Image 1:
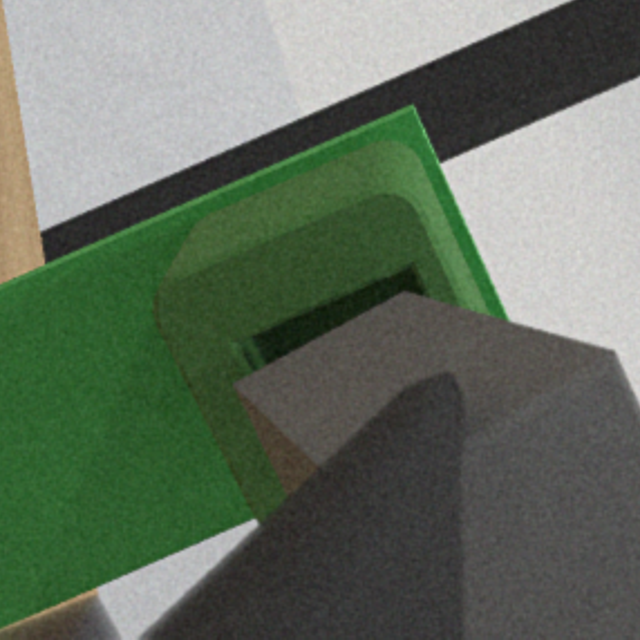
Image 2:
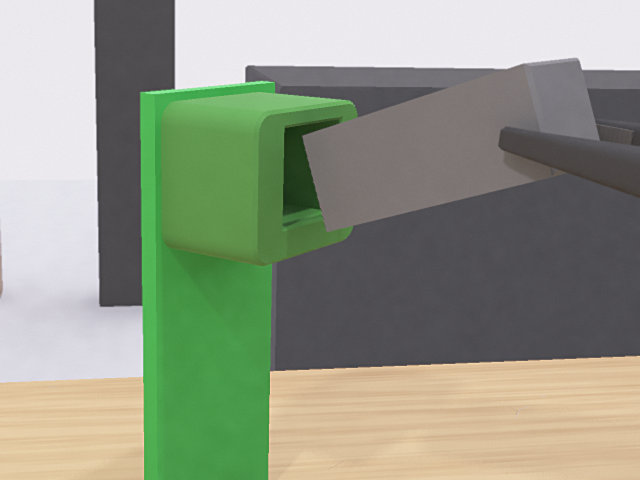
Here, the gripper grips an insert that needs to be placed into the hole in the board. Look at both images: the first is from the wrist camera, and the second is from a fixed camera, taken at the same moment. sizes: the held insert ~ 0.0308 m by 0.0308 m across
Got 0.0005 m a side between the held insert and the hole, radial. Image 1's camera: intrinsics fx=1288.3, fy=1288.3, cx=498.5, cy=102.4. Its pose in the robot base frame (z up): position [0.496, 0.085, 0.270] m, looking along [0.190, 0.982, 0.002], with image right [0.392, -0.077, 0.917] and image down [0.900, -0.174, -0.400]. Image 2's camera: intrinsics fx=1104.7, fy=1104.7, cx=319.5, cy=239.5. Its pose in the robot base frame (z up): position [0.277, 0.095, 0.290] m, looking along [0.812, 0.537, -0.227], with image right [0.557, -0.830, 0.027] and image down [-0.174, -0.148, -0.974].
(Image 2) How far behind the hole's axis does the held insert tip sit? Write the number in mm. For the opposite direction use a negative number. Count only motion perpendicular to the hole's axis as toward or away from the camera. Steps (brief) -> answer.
Image 2: tip at (342, 178), hole at (313, 172)
Image 1: tip at (359, 420), hole at (363, 388)
Let g be the gap along the axis, d the offset away from image 2's camera, and s the offset downward in image 2
s ≈ 0.5 mm
In image 2 it looks 9.4 mm out along the axis: 0.84 g + 0.55 d = 9.4
In image 1 it looks 5.1 mm out along the axis: 0.38 g + 0.89 d + 0.26 s = 5.1
Solving: g = 10.5 mm, d = 1.1 mm
=> 1.1

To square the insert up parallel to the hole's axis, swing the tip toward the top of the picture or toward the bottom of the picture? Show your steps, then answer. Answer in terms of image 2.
Tip at (342, 178)
50 mm back along its center line: (470, 141)
If it were straight, that would be at (483, 198)
The difference has a component of 53.4 px toward the top of the picture
At about 3.41 px/mm, that's 53.4 / 3.41 = 15.7 mm
Its back end leans asin(15.7 / 50) = 18° that way, so its tip points toward the bottom of the picture
=> up

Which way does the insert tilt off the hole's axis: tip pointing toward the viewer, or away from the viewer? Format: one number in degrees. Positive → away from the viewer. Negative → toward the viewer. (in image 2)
10

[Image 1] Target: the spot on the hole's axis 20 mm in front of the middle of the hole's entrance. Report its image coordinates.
(359, 438)

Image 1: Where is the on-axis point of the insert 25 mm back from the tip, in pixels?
(402, 450)

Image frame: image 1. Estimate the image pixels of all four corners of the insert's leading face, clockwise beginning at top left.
(241, 386), (399, 300), (470, 452), (318, 544)

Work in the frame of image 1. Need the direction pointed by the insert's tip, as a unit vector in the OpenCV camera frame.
[-0.35, 0.06, 0.94]

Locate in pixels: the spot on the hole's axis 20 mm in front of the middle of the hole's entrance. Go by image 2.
(365, 179)

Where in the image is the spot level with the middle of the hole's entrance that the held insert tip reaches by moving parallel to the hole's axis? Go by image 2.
(315, 174)

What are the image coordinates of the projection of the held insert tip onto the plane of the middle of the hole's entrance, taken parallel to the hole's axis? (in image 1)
(361, 394)
